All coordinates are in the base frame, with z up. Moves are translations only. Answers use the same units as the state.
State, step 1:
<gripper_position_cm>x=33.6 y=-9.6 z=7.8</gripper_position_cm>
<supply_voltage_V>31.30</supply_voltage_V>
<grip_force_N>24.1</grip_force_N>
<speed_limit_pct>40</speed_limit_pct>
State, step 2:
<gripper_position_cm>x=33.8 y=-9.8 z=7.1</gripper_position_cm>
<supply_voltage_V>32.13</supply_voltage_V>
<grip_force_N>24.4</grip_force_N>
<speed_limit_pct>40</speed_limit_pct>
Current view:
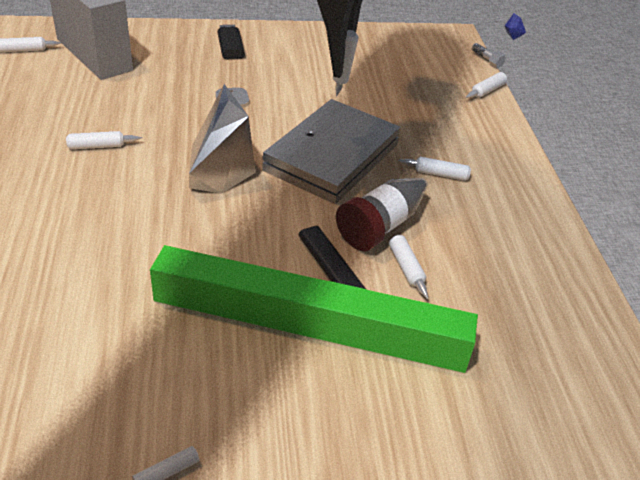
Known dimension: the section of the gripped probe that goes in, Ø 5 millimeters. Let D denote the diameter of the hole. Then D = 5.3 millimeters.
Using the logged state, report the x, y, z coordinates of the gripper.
x=33.8 y=-9.8 z=7.1
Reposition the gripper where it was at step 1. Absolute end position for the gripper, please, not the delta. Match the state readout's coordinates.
x=33.6 y=-9.6 z=7.8
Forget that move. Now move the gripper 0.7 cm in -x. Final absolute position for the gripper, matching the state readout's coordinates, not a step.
x=33.1 y=-9.8 z=7.1
